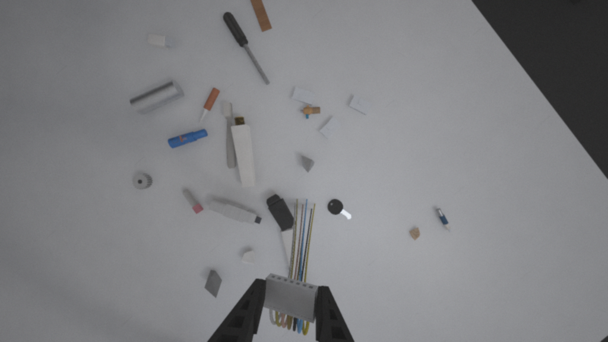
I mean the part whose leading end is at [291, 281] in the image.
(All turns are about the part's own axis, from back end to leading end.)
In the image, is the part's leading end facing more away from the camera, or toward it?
Toward

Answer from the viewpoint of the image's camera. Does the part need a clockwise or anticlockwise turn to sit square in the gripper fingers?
Anticlockwise

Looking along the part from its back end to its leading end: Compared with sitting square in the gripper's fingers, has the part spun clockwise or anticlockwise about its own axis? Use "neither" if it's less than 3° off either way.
Anticlockwise

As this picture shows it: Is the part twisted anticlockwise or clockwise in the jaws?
Clockwise
